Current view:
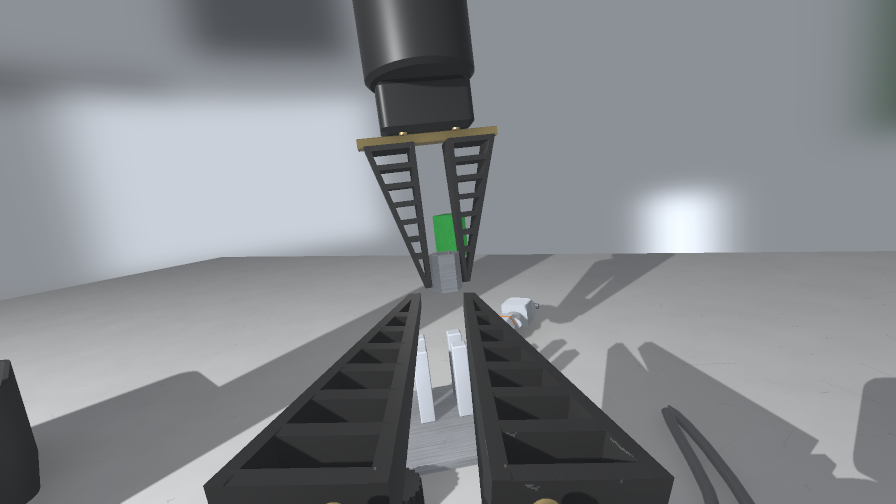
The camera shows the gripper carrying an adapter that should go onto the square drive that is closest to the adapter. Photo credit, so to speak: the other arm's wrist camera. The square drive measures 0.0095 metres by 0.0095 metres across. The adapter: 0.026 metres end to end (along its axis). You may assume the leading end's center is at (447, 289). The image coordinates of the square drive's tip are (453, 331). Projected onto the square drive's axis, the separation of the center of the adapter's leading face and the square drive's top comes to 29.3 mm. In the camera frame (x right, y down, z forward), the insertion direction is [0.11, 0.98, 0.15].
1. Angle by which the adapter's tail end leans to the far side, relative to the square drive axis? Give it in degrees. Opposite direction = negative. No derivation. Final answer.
1
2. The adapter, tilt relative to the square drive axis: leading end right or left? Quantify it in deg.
0 degrees
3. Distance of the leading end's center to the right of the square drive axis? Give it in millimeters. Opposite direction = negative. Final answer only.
-0.8
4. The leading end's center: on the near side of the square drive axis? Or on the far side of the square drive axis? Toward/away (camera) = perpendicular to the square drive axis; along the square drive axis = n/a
Far side
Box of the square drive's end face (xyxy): [447, 328, 459, 334]
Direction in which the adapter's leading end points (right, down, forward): [0.10, 0.98, 0.14]
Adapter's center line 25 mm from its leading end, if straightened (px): (443, 254)
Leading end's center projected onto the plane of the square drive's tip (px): (452, 329)
